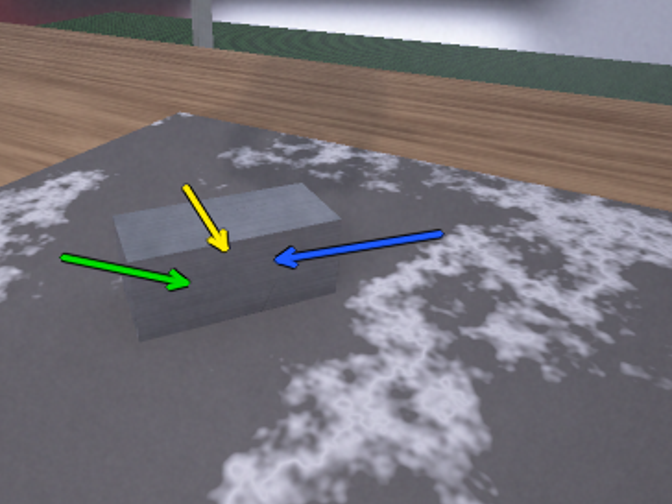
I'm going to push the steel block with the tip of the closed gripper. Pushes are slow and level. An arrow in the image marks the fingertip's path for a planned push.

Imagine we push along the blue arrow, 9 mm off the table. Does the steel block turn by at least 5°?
No
